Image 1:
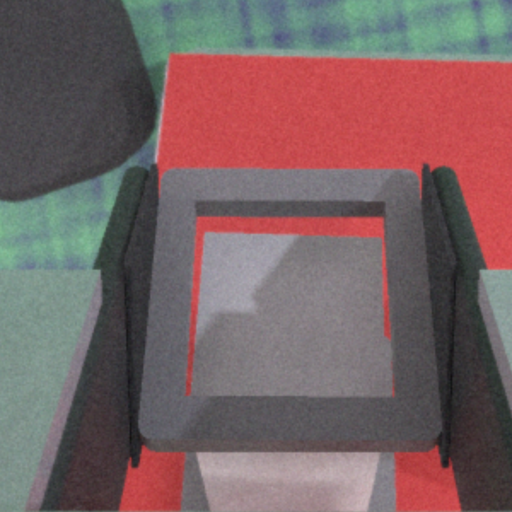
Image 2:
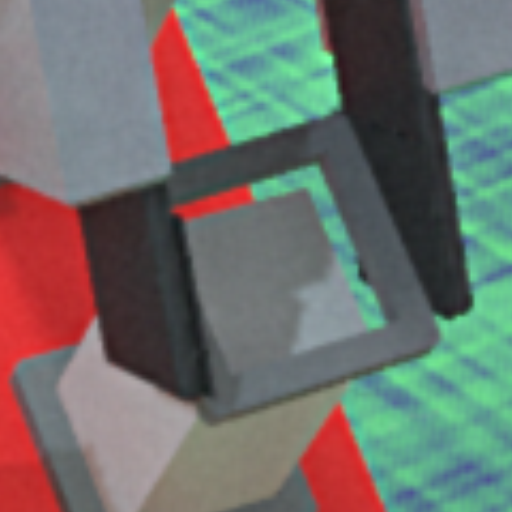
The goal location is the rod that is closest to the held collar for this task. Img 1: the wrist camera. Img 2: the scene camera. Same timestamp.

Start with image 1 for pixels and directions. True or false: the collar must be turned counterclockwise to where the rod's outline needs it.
False
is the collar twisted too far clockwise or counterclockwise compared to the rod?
counterclockwise
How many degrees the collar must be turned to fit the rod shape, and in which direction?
2° clockwise
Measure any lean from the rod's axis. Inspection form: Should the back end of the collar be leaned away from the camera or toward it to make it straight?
The back end should be leaned 3° toward the camera.
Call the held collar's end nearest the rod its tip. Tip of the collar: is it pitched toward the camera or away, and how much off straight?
Toward, 3°
